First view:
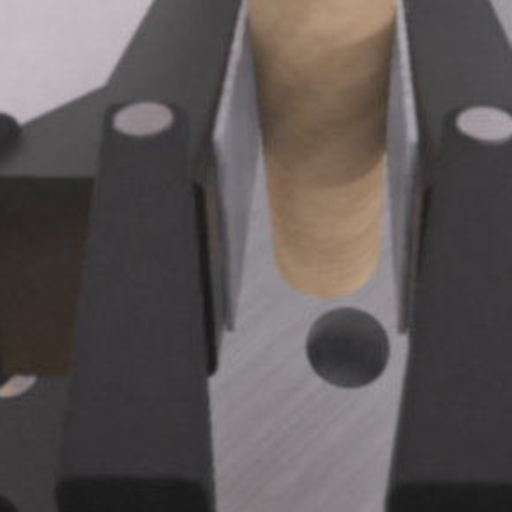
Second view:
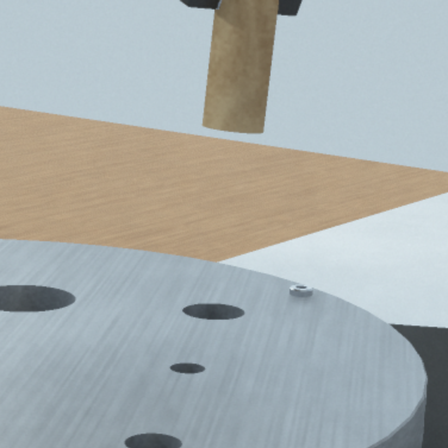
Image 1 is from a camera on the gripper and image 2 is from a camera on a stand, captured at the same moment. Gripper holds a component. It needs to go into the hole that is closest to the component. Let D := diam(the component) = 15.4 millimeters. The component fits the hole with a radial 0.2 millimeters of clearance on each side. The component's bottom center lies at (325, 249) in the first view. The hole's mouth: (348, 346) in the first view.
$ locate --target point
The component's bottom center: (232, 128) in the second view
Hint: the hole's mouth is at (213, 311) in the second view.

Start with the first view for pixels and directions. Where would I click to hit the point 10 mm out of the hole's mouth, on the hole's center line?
(353, 324)
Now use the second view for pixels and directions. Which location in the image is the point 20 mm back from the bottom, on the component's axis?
(241, 48)
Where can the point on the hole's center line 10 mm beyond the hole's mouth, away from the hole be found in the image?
(215, 272)
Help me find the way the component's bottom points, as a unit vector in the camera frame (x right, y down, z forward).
[-0.11, 0.97, 0.22]
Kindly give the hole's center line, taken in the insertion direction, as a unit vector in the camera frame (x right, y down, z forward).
[-0.05, 0.96, 0.27]
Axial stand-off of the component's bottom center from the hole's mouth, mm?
45.1 mm
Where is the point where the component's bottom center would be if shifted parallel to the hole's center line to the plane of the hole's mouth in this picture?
(225, 303)
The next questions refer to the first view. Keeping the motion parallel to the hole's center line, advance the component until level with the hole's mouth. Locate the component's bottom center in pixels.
(307, 368)
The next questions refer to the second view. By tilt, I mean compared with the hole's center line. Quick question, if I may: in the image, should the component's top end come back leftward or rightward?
It should come back 4° leftward.
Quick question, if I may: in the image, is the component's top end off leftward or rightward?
It is off 4° rightward.
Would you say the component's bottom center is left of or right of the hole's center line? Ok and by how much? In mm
2.8 mm right
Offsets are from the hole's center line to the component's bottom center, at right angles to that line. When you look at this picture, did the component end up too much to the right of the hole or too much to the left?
right
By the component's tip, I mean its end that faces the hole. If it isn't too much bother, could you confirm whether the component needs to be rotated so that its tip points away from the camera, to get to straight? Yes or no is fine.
Yes
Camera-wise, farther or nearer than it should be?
Farther
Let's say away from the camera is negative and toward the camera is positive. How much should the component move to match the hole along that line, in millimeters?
+8.2 mm
